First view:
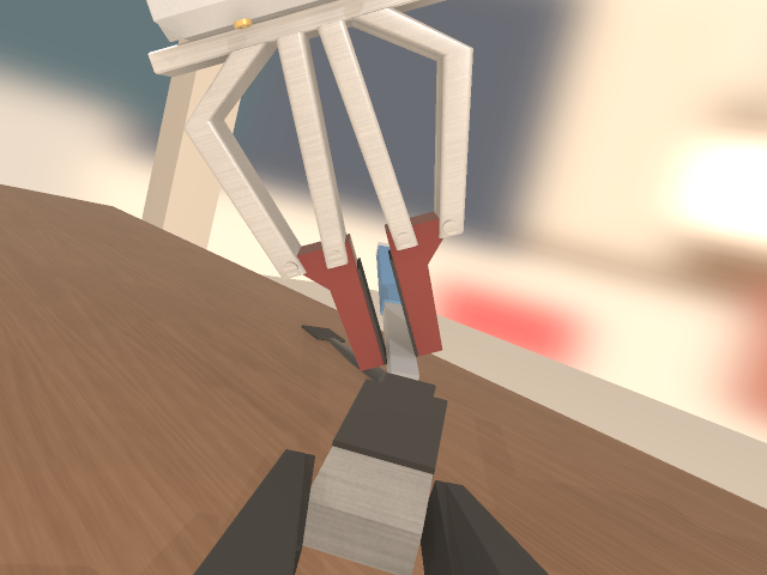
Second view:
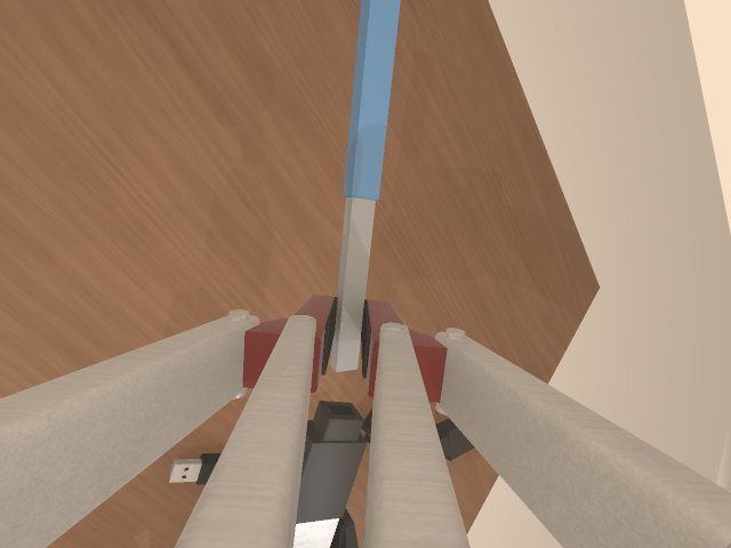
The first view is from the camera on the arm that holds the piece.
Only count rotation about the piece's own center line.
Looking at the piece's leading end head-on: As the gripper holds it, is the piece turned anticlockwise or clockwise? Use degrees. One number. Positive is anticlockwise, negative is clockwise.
-5
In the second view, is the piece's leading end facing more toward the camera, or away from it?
Toward
